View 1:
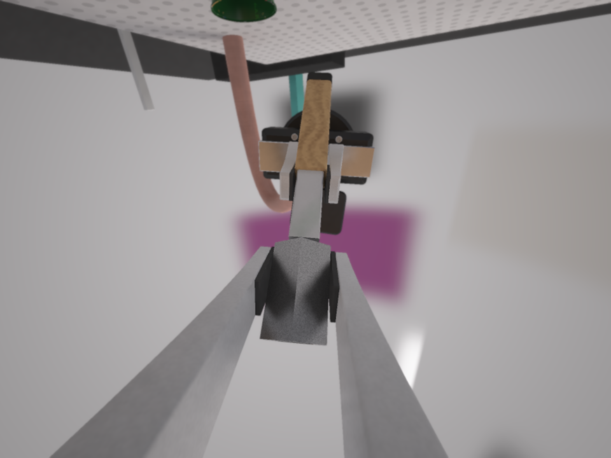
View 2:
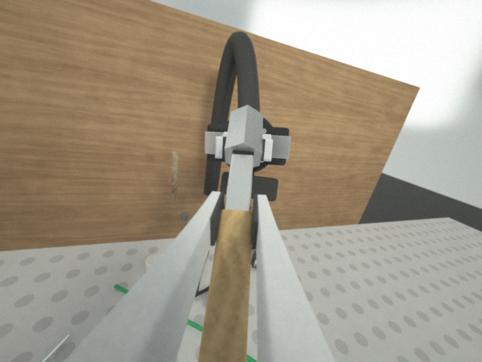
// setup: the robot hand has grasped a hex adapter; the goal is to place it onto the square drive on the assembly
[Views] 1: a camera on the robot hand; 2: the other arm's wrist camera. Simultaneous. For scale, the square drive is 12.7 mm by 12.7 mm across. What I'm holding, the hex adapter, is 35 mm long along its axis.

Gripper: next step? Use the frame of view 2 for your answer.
Roll the hex adapter 2 deg clockwise, as seen from its tail end. Then push it straight on.
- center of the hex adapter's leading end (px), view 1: (303, 249)
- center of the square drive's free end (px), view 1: (304, 243)
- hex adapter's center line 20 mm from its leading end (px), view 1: (298, 298)
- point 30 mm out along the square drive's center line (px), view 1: (297, 317)
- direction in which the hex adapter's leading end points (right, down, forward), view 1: [0.09, -0.89, 0.46]
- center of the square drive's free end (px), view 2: (242, 161)
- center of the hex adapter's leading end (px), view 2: (242, 157)
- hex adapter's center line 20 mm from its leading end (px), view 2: (244, 135)
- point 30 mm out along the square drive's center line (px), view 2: (245, 128)
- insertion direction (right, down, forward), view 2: [-0.08, 0.83, -0.55]
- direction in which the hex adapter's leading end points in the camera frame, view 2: [-0.08, 0.83, -0.55]
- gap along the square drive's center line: 2.9 mm
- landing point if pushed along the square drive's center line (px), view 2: (242, 161)
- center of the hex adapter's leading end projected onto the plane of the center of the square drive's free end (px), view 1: (304, 243)
